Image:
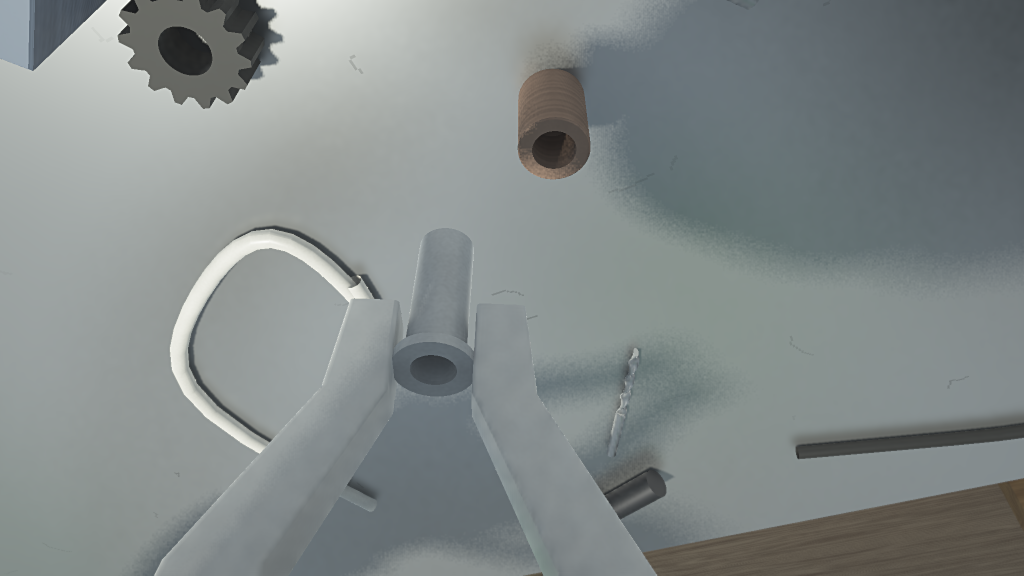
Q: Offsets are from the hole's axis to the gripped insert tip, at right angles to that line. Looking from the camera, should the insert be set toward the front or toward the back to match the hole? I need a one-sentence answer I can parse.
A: It should be set toward the back.
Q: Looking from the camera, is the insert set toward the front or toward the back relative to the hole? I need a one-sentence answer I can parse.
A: It is set toward the front.
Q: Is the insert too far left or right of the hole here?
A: left
